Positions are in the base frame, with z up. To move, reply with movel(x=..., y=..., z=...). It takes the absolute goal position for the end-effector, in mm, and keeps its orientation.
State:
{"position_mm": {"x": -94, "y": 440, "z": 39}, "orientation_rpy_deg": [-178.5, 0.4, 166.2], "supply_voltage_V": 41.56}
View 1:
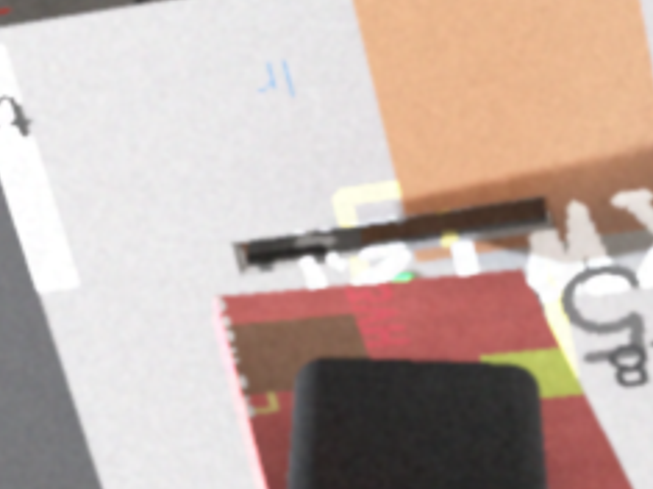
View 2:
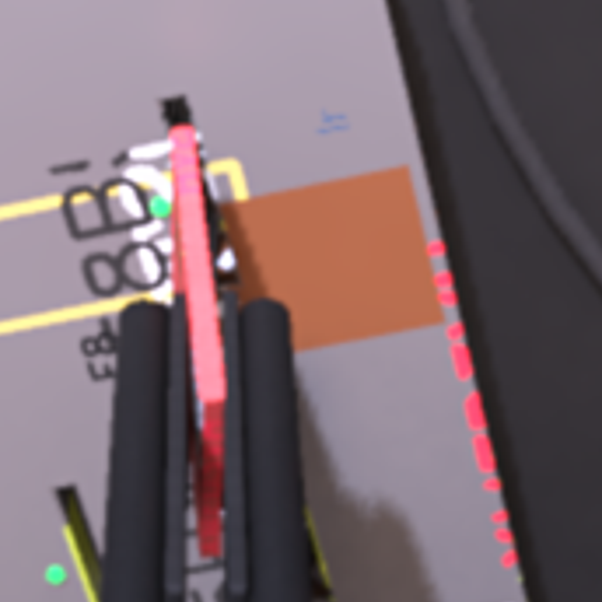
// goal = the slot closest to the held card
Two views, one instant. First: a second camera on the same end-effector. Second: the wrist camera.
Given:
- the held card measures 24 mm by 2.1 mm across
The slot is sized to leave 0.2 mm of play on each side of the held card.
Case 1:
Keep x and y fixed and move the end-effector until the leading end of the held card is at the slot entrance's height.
movel(x=-94, y=440, z=34)
